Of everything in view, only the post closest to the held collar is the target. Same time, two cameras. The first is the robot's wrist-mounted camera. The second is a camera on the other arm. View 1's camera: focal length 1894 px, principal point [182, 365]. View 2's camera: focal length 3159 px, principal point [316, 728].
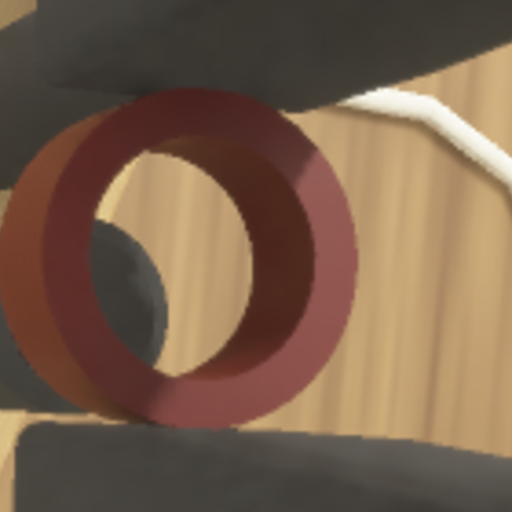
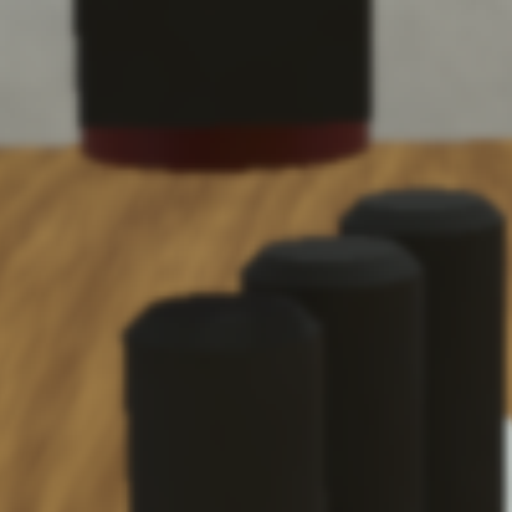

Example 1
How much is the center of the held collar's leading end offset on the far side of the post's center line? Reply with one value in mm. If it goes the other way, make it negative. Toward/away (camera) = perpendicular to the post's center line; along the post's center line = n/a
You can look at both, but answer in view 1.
1
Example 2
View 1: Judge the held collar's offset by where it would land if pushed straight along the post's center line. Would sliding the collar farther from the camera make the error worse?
Yes
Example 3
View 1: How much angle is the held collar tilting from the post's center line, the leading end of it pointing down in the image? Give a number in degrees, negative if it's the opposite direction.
0
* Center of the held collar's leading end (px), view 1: [148, 266]
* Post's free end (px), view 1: [83, 314]
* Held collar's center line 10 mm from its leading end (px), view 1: [201, 259]
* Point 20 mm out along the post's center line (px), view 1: [178, 306]
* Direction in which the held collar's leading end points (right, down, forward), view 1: [-0.38, 0.00, 0.93]
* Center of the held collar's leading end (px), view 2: [226, 150]
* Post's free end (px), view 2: [220, 306]
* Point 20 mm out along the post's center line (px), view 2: [213, 51]
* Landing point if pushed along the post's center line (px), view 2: [229, 297]
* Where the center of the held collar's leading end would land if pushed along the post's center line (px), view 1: [94, 273]
